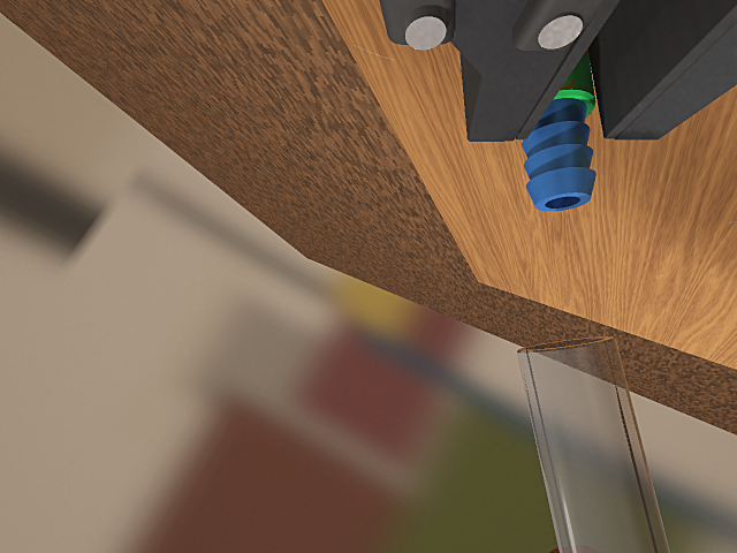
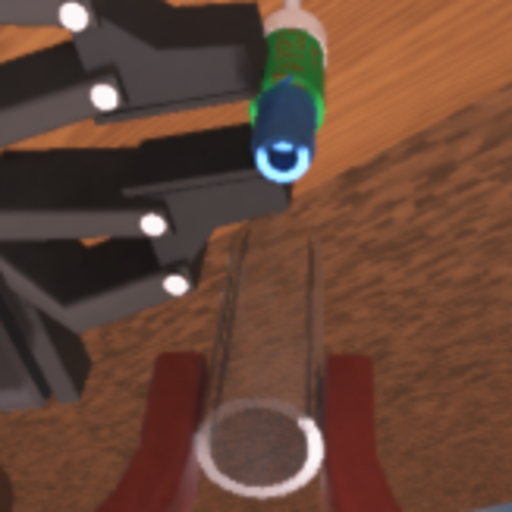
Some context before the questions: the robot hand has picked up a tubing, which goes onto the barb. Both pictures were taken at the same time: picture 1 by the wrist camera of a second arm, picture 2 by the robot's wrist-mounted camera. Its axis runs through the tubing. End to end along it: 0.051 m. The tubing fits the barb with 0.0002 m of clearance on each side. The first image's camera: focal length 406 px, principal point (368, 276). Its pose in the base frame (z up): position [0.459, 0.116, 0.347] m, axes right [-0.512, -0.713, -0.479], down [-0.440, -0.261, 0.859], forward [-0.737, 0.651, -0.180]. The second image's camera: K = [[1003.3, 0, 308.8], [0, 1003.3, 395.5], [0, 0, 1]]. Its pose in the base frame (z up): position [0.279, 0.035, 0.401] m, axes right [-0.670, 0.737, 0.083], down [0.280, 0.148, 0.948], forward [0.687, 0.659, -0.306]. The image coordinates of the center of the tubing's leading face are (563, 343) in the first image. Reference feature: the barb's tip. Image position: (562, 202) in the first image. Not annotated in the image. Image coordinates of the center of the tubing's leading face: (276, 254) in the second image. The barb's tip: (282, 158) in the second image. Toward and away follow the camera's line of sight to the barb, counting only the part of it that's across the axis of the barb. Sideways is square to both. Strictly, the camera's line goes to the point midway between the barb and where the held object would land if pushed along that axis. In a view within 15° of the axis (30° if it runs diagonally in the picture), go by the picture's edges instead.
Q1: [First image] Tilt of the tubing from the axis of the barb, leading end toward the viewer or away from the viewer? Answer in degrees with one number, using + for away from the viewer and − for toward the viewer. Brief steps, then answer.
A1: If it were straight, the tubing would be seen about 89° from end-on
It's seen about 94° from end-on
Its rear end leans 94 - 89 = 5° away from the viewer, so its leading end points toward the viewer
Final answer: -5
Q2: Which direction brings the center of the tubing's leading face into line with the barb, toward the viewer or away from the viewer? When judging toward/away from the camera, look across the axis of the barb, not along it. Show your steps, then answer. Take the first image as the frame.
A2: The first image: leading end at (563, 343), barb at (562, 202)
The second image: leading end at (276, 254), barb at (282, 158)
Let g be the gap along the axis, d the offset away from the first image's camera, and s the offset to the right in the first image
s ≈ -2.3 mm
In the first image it looks 23.1 mm out along the axis: 0.95 g + 0.33 d = 23.1
In the second image it looks 15.1 mm out along the axis: 0.5 g - 0.6 d - 0.62 s = 15.1
Solving: g = 25.0 mm, d = -2.0 mm
Final answer: away
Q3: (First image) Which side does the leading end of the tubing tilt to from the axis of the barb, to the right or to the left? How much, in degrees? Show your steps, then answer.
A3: Leading end at (563, 343)
30 mm back along its center line: (608, 537)
If it were straight, that would be at (585, 543)
The difference has a component of 24.9 px to the right
At about 7.51 px/mm, that's 24.9 / 7.51 = 3.3 mm
Its rear end leans asin(3.3 / 30) = 6° that way, so its leading end points to the left
Final answer: 6° left
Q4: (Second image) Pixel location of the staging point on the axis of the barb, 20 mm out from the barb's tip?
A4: (277, 220)
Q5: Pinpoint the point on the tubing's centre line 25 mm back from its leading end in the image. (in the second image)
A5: (269, 334)
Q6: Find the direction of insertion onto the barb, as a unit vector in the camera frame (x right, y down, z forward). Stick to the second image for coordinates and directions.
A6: [0.02, -0.68, 0.73]
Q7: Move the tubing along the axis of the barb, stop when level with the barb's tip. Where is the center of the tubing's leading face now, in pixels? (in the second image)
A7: (282, 173)
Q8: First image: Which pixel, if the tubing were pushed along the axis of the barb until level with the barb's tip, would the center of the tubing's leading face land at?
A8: (547, 201)
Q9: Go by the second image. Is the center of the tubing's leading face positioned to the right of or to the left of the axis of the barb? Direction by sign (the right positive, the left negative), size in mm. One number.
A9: 0.2
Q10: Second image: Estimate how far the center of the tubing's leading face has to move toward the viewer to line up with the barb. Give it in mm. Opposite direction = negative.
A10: 3.0
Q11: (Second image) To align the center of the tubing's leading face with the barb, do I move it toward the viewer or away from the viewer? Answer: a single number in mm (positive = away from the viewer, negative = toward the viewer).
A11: -3.0
